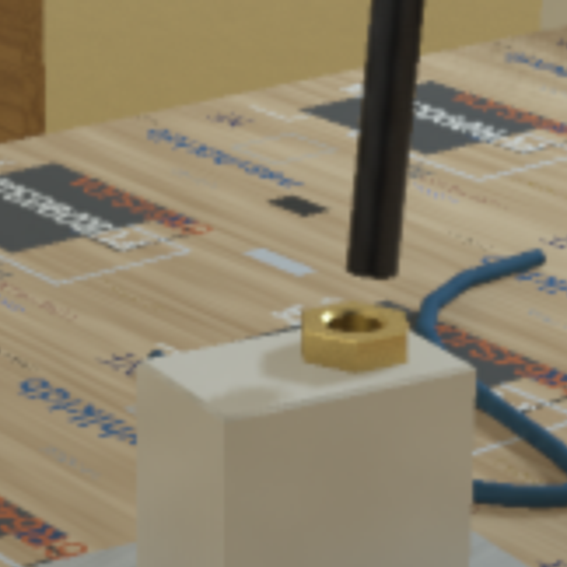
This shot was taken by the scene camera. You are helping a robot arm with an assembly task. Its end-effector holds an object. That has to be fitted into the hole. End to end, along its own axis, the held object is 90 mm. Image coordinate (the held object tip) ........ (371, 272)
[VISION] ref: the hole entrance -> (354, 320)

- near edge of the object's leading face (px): (371, 279)
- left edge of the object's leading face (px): (345, 269)
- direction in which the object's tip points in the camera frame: [-0.08, 0.97, 0.22]
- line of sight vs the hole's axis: 70°
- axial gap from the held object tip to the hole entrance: 12.8 mm
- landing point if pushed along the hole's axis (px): (370, 325)
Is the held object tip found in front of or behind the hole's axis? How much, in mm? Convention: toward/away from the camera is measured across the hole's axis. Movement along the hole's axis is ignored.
Can't tell exactly from this view: somewhere between 11.0 mm in front and 1.0 mm in front. I'd look again from closer, or from another side.
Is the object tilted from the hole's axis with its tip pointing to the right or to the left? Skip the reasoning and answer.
left
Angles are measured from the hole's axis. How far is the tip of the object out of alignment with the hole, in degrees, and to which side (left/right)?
4 degrees, left
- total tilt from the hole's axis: 6°
